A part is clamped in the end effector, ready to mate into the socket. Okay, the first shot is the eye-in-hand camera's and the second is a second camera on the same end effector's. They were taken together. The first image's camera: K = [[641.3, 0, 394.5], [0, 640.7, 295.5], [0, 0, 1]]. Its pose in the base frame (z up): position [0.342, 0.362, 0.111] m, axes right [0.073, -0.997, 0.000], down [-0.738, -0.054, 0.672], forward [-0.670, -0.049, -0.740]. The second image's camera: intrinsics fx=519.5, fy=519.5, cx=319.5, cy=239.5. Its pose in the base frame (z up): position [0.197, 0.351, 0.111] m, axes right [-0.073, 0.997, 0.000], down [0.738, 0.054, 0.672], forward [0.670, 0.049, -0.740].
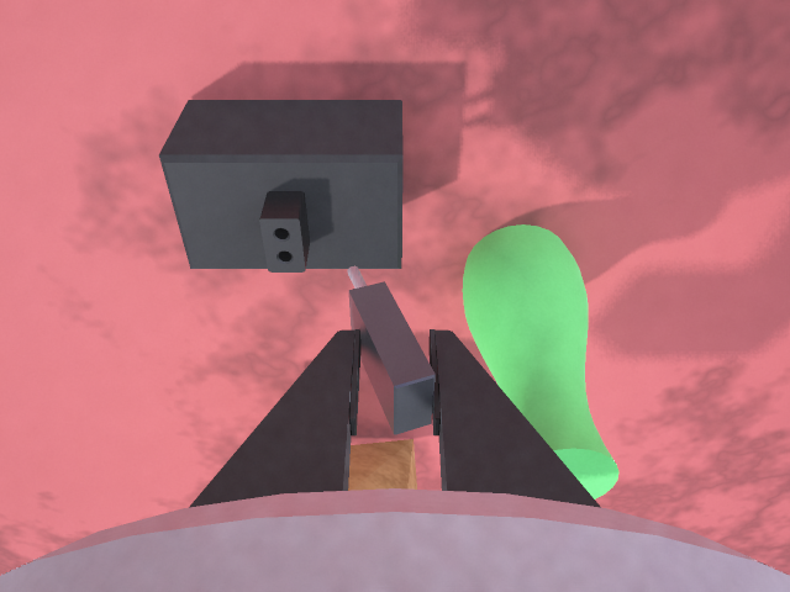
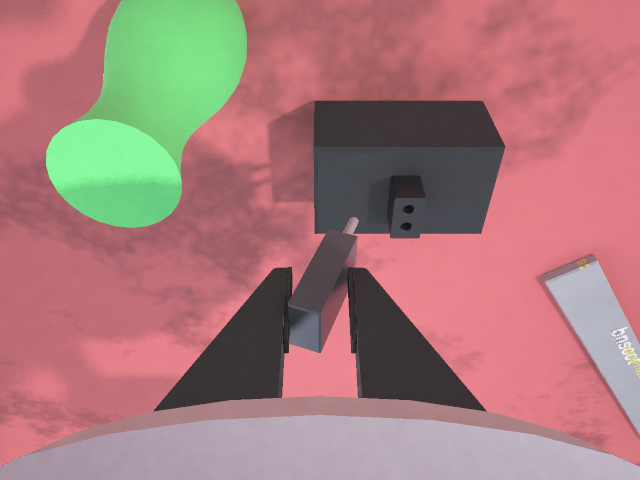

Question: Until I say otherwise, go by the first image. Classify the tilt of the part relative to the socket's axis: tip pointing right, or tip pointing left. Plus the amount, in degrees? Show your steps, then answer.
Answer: Tip at [353, 281]
20 mm back along its center line: [393, 363]
If it were straight, that would be at [347, 369]
The difference has a component of 45.1 px right
At about 6.61 px/mm, that's 45.1 / 6.61 = 6.8 mm
Its back end leans asin(6.8 / 20) = 20° that way, so its tip points left
Answer: 20° left

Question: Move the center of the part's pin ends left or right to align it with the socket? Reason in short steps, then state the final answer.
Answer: Tip at [353, 281], socket at [283, 246]
Gap along the axis ≈ 6.6 mm
Pushed straight in, it lands at [355, 257]
Its miss has a component of 72.9 px right
Scale that way ≈ 5.62 px/mm
Offset = 72.9 / 5.62 = 13.0 mm
Answer: left

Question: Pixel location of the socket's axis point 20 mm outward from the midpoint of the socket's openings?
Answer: [266, 325]

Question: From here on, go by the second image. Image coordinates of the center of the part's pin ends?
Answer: [353, 229]

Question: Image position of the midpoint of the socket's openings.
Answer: [407, 218]

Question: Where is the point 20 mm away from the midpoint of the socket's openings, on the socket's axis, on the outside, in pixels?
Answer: [420, 283]

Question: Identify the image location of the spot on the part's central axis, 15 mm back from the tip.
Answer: [330, 277]

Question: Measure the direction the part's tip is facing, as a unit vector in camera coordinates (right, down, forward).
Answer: [0.35, -0.63, 0.70]

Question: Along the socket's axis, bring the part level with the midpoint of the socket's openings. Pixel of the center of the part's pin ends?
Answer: [352, 210]

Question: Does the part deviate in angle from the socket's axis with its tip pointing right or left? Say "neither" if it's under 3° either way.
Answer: right

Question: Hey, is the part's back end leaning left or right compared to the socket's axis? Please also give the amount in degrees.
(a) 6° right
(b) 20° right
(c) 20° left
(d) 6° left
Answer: c
